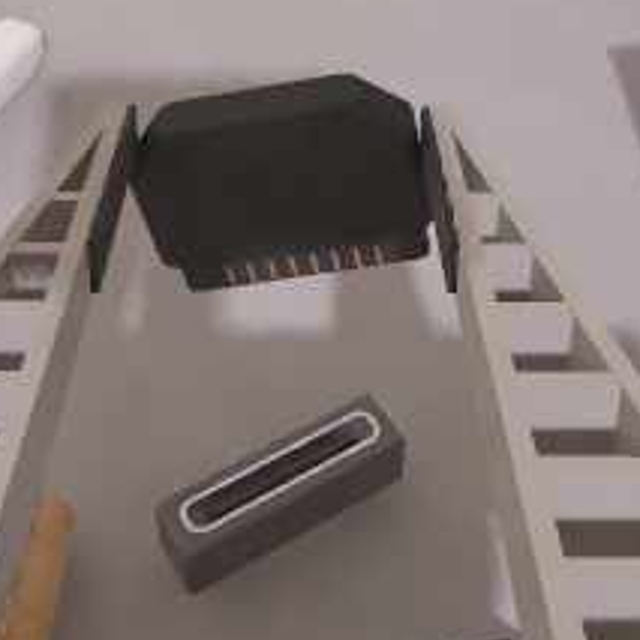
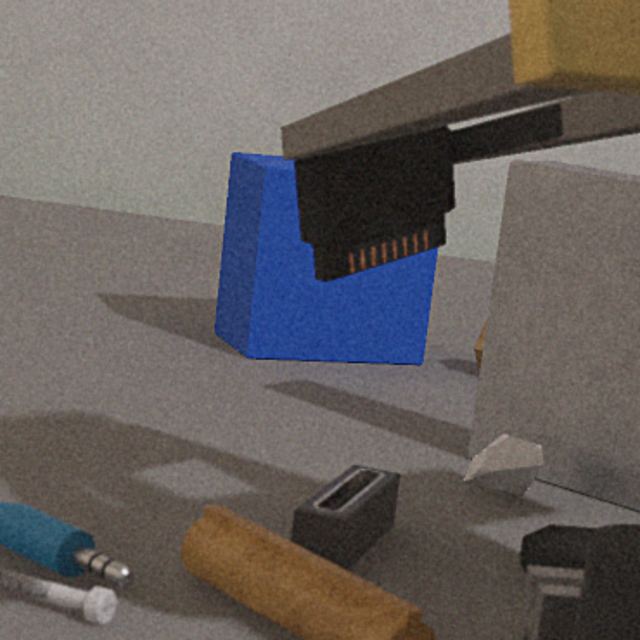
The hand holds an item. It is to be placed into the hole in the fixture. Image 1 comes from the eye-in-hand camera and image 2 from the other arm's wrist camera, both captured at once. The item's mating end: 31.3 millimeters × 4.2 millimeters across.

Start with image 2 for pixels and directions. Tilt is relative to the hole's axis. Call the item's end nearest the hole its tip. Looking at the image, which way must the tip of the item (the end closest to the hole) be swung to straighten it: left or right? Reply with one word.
left

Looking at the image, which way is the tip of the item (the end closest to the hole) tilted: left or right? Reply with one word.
right

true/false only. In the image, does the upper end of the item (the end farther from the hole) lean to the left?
true

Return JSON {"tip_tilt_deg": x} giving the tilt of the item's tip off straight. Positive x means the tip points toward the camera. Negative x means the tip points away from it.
{"tip_tilt_deg": -7}

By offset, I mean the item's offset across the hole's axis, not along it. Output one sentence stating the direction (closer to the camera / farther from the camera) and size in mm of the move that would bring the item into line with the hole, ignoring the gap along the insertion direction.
Move it 4.2 mm closer to the camera.

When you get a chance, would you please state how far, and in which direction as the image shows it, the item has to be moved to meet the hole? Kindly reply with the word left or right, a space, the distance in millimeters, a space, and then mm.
left 0.9 mm
